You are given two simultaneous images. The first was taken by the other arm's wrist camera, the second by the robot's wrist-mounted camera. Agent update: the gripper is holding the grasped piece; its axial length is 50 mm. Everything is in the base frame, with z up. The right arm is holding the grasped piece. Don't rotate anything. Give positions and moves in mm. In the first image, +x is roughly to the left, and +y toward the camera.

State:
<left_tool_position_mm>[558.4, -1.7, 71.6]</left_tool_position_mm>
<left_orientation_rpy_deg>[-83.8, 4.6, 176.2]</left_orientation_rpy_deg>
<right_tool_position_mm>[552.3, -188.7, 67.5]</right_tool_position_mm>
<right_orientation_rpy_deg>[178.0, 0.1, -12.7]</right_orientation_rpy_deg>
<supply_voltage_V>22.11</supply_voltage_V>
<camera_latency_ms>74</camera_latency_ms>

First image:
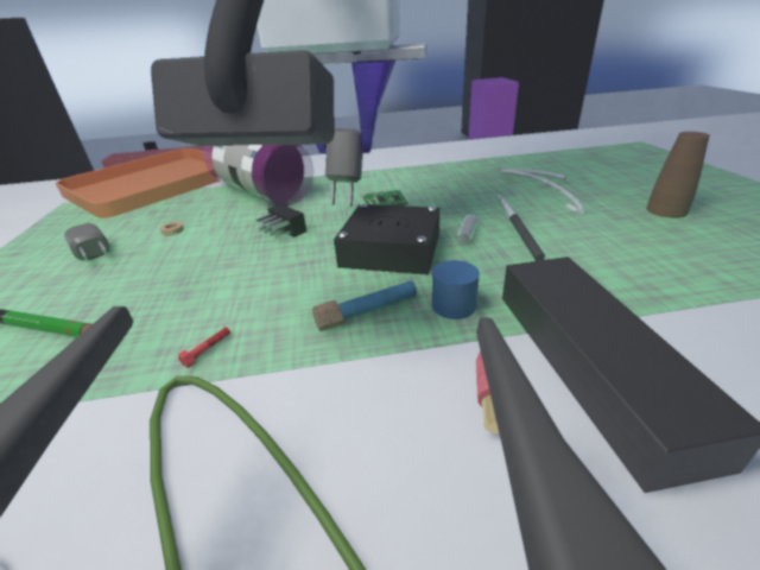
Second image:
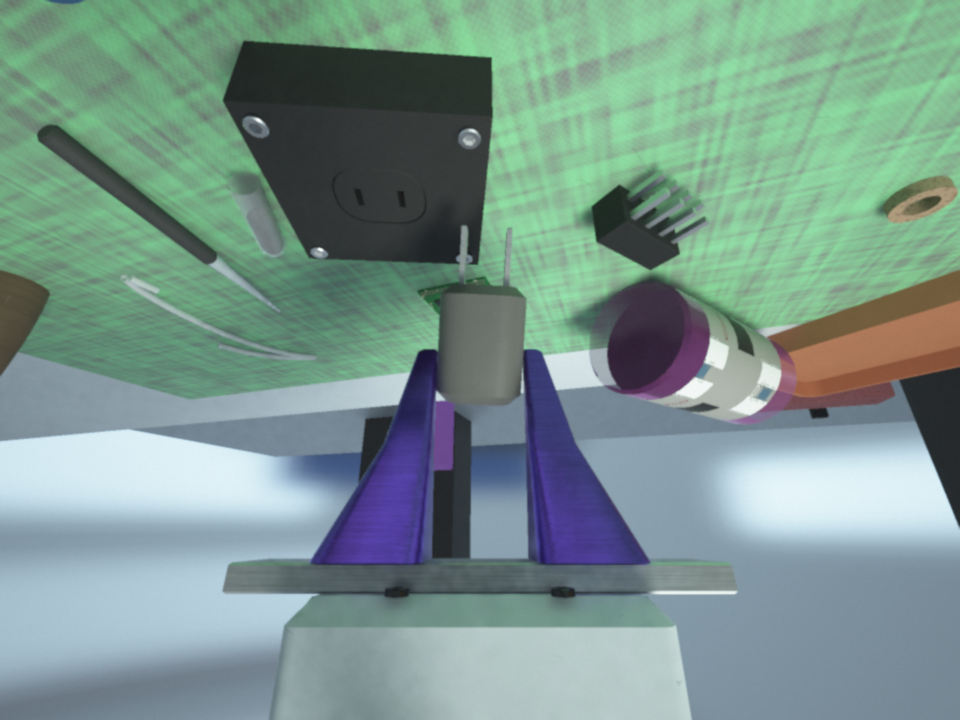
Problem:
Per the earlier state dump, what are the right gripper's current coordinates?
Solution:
[552.3, -188.7, 67.5]
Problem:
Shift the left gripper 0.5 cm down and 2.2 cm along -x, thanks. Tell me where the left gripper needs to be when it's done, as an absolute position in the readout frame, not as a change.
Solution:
[536.4, -1.7, 66.6]
